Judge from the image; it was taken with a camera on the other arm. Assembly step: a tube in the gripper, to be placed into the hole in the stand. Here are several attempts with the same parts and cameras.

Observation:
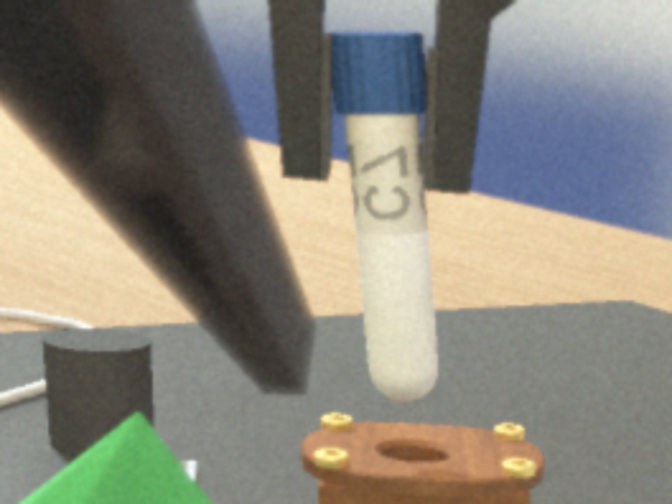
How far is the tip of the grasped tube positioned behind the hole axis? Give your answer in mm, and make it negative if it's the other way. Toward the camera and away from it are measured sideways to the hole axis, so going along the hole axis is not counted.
-3

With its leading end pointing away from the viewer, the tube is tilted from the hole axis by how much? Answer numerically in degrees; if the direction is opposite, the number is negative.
0.8
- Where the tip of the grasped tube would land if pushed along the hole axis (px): [404, 454]

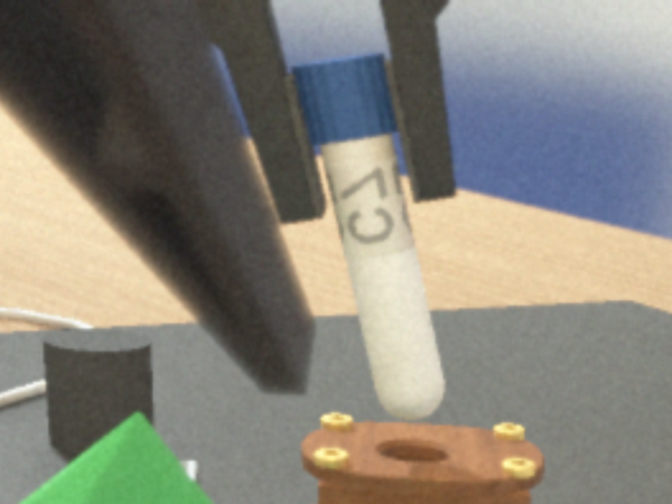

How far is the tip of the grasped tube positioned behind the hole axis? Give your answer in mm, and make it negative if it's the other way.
-3

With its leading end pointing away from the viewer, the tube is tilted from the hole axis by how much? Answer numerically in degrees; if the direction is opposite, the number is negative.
0.2
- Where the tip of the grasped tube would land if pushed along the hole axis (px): [415, 455]

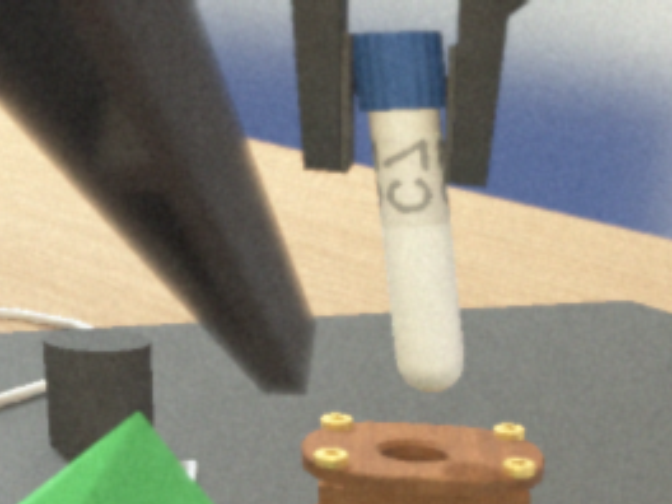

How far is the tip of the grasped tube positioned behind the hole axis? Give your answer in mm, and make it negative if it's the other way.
2
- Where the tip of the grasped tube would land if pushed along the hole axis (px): [431, 448]
